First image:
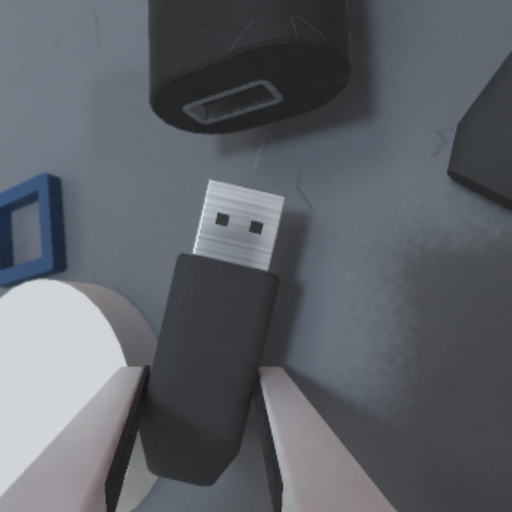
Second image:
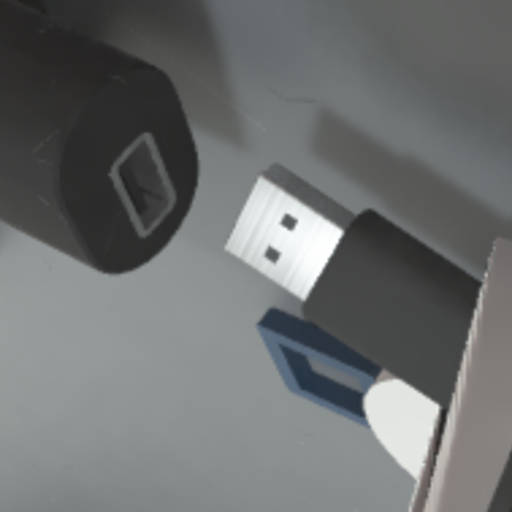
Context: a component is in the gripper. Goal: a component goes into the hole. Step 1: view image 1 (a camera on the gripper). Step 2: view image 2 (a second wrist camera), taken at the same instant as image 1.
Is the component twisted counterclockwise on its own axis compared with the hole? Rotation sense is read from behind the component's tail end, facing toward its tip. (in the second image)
no
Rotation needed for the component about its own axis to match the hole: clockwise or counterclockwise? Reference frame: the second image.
counterclockwise
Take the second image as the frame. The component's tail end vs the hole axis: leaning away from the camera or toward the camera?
away
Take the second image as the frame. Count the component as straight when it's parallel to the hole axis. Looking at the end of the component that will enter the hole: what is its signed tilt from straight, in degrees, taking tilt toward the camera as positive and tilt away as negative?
14°
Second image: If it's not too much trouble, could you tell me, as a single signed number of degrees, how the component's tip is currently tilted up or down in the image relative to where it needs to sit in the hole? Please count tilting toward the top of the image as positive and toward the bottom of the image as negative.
+8°
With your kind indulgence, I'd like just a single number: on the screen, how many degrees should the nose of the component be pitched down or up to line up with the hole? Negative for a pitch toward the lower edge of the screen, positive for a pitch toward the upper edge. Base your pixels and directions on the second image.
-8°
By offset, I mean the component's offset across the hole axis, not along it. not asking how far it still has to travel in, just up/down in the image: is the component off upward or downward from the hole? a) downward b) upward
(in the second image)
b
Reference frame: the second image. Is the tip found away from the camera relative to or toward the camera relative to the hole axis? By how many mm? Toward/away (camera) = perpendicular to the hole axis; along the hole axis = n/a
1 mm away
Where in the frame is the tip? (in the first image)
(246, 189)
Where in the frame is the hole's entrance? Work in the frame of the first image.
(231, 103)
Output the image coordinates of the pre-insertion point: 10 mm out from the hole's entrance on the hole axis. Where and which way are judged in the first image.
(233, 167)
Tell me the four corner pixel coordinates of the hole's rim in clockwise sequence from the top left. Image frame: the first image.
(187, 108), (262, 83), (277, 99), (205, 121)
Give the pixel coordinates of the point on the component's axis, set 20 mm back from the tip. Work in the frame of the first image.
(218, 313)
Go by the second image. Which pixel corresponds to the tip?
(249, 204)
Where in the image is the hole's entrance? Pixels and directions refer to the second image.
(144, 186)
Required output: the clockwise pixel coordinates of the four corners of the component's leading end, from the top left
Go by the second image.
(258, 173), (276, 160), (240, 234), (222, 248)
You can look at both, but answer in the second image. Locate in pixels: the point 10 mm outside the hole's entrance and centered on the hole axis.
(213, 220)
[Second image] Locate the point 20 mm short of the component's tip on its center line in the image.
(388, 296)
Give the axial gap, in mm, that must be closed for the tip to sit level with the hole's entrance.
12 mm
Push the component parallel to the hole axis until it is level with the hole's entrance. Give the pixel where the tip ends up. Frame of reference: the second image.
(164, 163)
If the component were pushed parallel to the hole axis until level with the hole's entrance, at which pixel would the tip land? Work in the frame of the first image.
(244, 113)
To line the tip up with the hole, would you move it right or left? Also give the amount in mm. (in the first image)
2 mm left
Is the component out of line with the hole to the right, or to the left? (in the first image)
right
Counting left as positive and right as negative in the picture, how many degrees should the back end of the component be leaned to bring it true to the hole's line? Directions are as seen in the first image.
-15°
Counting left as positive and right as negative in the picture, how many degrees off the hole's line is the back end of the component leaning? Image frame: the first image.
15°
